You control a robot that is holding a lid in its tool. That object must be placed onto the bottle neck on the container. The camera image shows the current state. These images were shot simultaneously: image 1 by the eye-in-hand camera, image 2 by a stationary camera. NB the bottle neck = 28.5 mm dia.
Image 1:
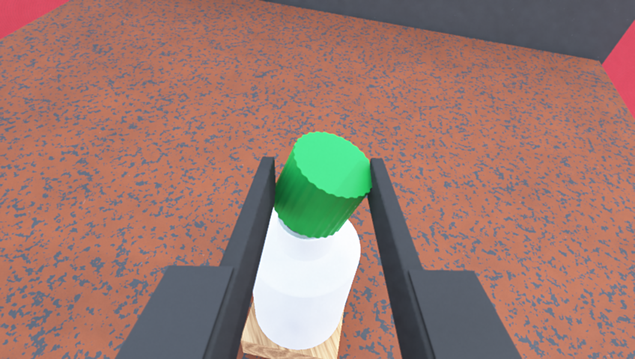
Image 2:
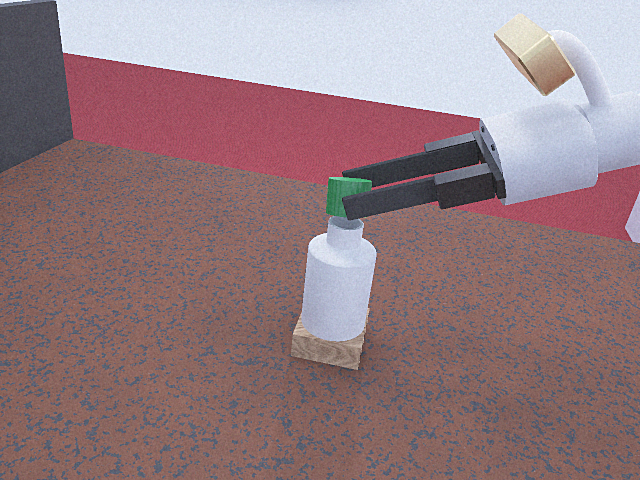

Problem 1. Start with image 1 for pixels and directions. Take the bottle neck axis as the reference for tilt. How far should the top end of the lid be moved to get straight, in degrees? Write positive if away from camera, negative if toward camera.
-2°
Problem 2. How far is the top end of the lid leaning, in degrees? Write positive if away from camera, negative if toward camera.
+2°
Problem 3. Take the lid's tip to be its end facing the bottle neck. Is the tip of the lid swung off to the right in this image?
No.
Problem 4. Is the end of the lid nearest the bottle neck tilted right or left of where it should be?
left
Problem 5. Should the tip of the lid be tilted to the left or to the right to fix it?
The tip should be tilted to the right.
